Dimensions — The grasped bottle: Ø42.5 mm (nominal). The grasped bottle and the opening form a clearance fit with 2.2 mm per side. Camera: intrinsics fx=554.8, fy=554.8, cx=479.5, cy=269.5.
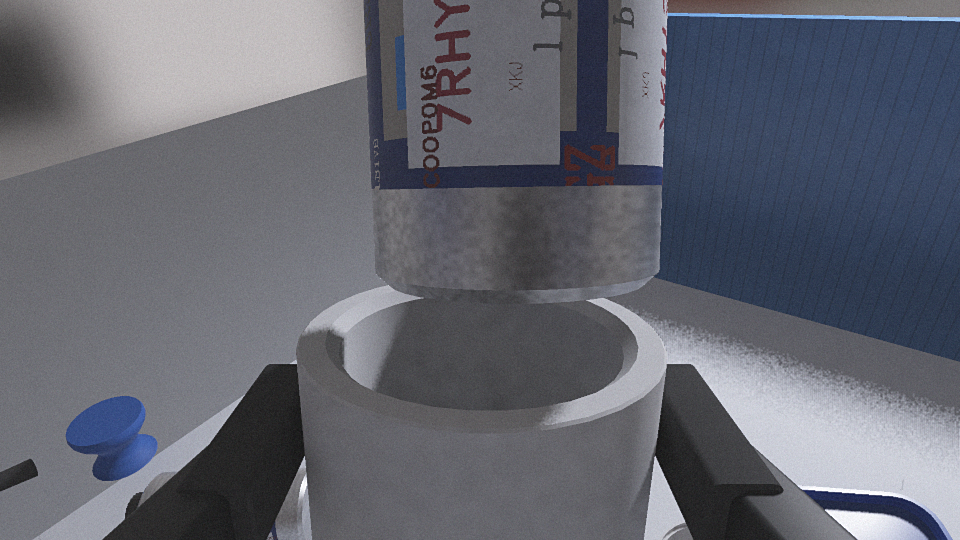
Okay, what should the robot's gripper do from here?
Swing the grasped bottle's tail end 2° right and 9° toward the camera, pivoting on its leading end. Shift the grasped bottle 5.1 mm left and 4.5 mm away from the camera. Then push it straight in.
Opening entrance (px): [481, 329]
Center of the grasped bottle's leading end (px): [515, 278]
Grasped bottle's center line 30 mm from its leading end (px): [513, 77]
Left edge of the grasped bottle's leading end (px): [391, 280]
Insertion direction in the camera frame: [-0.02, 0.96, 0.29]
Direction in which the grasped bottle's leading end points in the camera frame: [0.02, 0.99, 0.14]
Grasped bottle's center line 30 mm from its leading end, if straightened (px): [523, 73]
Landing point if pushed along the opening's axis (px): [512, 341]
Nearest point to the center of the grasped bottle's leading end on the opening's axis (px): [483, 269]
